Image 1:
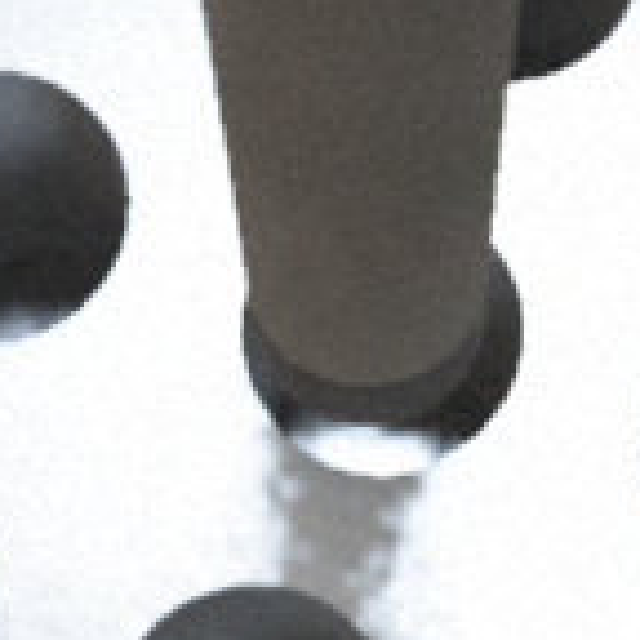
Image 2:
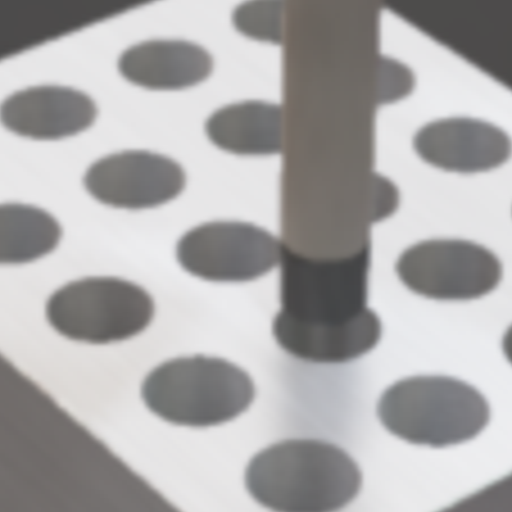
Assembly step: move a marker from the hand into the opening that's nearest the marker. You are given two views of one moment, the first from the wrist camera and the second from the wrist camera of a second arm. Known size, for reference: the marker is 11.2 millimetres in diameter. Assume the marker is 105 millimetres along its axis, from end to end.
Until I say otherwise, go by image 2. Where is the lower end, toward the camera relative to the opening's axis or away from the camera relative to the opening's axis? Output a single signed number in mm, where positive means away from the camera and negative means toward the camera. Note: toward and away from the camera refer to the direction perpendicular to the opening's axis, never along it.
0.4
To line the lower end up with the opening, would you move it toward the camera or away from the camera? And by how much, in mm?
toward, 0.4 mm
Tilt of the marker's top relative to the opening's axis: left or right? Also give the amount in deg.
0°
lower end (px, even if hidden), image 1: (367, 313)
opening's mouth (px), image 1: (382, 329)
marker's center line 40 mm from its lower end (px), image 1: (361, 88)
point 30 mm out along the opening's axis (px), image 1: (382, 176)
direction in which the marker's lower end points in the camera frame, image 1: [0.01, 0.33, 0.95]
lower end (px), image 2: (323, 303)
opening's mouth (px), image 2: (327, 327)
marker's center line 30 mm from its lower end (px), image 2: (329, 93)
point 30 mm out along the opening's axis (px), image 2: (334, 121)
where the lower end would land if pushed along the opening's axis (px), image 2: (322, 325)
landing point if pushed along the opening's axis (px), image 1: (368, 328)
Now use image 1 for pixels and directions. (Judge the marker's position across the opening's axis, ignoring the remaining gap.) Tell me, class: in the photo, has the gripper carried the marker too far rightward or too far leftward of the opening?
It has carried it too far leftward.
